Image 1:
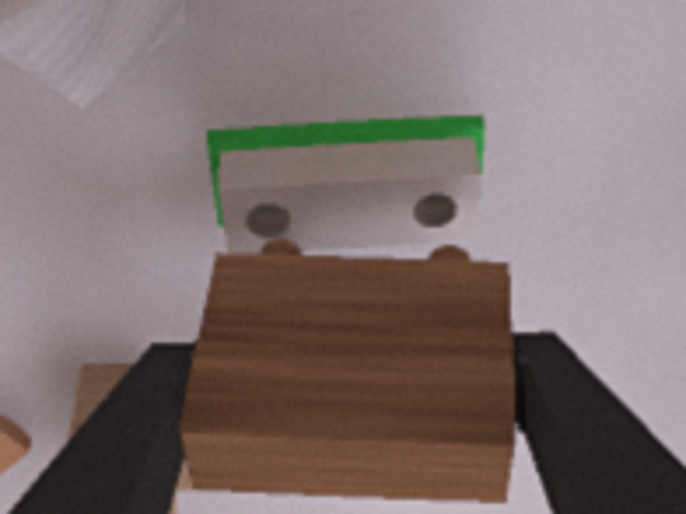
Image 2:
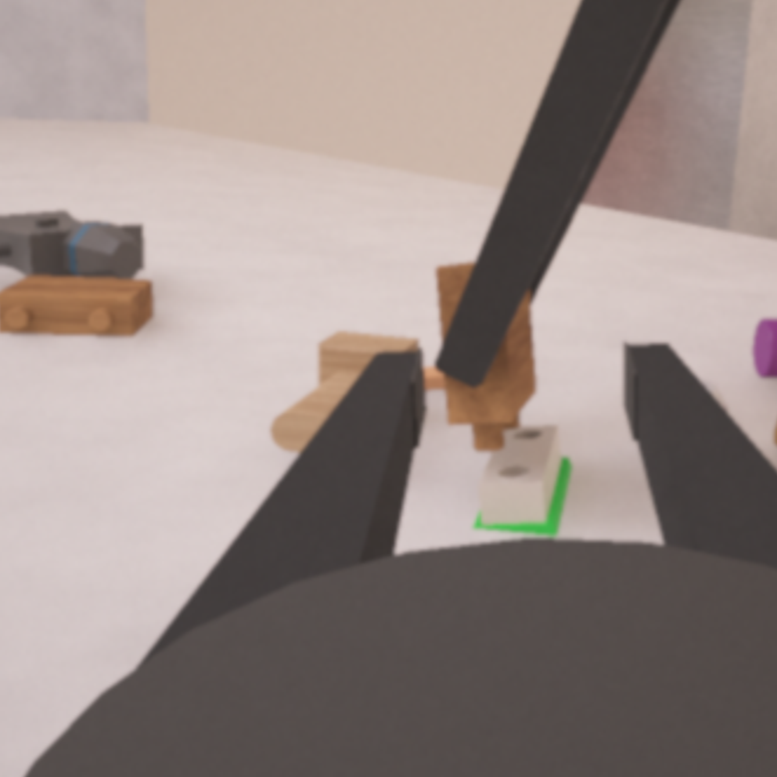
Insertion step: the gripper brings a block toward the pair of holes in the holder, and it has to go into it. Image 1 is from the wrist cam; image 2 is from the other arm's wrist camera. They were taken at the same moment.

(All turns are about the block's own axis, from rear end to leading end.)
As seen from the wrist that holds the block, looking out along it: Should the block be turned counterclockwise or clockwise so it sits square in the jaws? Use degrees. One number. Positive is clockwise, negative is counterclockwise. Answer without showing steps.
0
